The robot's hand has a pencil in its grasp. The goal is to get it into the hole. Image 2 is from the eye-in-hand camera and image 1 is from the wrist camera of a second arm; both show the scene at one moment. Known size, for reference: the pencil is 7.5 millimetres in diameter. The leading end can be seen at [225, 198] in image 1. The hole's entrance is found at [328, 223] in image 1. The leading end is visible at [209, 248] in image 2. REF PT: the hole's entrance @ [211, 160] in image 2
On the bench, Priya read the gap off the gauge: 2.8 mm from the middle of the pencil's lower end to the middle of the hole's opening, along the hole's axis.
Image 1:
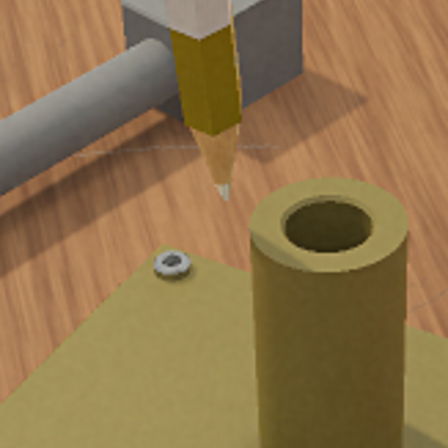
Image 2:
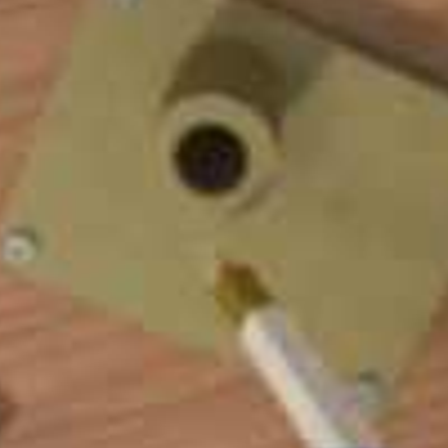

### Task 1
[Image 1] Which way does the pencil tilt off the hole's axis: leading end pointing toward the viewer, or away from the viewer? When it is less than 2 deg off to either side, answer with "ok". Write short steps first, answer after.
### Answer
If it were straight, the pencil would be seen about 55° from end-on
It's seen about 38° from end-on
Its back end leans 55 - 38 = 17° toward the viewer, so its leading end points away from the viewer
Answer: Away
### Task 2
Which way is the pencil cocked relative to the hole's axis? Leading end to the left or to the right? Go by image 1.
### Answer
Right
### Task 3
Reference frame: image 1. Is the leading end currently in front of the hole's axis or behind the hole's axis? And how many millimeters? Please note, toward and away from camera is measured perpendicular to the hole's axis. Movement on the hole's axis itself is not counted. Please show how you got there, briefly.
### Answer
Image 1: leading end at [225, 198], hole at [328, 223]
Image 2: leading end at [209, 248], hole at [211, 160]
Let g be the gap along the axis, d the offset away from image 1's camera, and s the offset to the right in image 1
s ≈ -12.3 mm
In image 1 it looks 3.2 mm out along the axis: 0.81 g + 0.58 d + 0.02 s = 3.2
In image 2 it looks 2.9 mm across the axis (right is positive): -0.92 d - 0.39 s = 2.9
Solving: g = 2.8 mm, d = 2.1 mm
Answer: Behind, 2.1 mm
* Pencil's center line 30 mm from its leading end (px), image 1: [201, 24]
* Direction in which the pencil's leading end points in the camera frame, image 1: [0.09, 0.41, 0.91]
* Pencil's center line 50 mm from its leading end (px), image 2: [307, 388]
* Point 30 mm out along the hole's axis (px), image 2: [193, 230]
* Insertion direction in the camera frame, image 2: [-0.01, -0.44, 0.90]
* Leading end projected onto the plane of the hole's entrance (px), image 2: [210, 241]
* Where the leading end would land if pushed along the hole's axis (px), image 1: [226, 218]
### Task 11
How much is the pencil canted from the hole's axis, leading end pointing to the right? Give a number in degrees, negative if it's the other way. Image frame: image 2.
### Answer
-17
